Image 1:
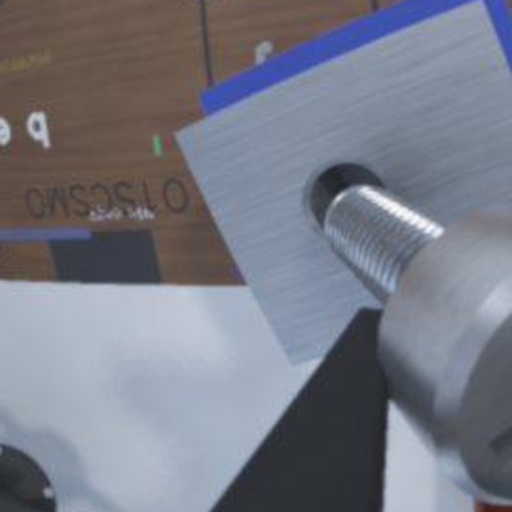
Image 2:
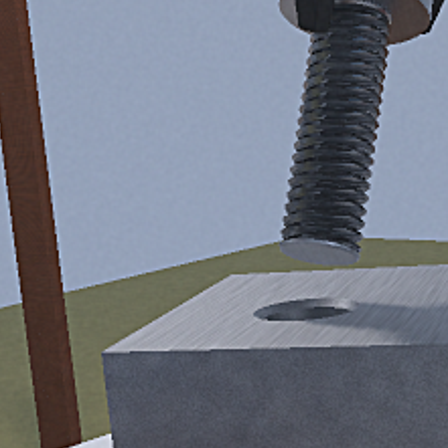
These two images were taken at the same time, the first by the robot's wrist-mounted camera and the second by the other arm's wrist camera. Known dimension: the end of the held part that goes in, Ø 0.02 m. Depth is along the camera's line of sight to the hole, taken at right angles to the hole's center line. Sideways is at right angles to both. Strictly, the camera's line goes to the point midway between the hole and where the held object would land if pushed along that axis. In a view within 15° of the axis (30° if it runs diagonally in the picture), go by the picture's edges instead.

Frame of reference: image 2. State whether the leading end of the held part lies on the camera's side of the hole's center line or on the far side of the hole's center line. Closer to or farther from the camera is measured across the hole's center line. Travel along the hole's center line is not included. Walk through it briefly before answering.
Image 2: tip at x=319, y=255, hole at x=306, y=309
Image 1: tip at x=361, y=223, hole at x=347, y=204
Let g be the gap along the axis, d the offset away from image 2's camera, and s the offset to the right in image 2
s ≈ 4.2 mm
In image 2 it looks 12.5 mm out along the axis: 0.98 g + 0.2 d = 12.5
In image 1 it looks 2.4 mm out along the axis: 0.34 g - 0.87 d + 0.35 s = 2.4
Solving: g = 12.0 mm, d = 3.6 mm
Answer: far side
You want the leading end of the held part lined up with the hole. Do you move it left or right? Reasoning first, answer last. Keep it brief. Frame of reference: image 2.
Tip at x=319, y=255, hole at x=306, y=309
Gap along the axis ≈ 12.0 mm
Pushed straight in, it lands at x=323, y=304
Its miss has a component of 17.8 px right
Scale that way ≈ 4.23 px/mm
Offset = 17.8 / 4.23 = 4.2 mm
Answer: left
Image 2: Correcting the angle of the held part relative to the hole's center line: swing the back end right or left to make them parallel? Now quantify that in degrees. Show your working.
Tip at x=319, y=255
50 mm back along its center line: x=346, y=62
If it were straight, that would be at x=298, y=44
The difference has a component of 48.6 px right
At about 4.19 px/mm, that's 48.6 / 4.19 = 11.6 mm
Its back end leans asin(11.6 / 50) = 13° that way, so its tip points left
Answer: left, 13 degrees
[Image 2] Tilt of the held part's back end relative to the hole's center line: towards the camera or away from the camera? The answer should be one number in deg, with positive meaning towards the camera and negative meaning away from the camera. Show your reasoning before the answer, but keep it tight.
If it were straight, the held part would be seen about 81° from end-on
It's seen about 104° from end-on
Its back end leans 104 - 81 = 23° away from the camera, so its tip points towards the camera
Answer: -23
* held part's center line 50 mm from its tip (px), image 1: x=457, y=297
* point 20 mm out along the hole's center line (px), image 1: x=333, y=229
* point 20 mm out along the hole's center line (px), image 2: x=298, y=225
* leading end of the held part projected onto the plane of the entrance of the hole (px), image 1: x=368, y=208
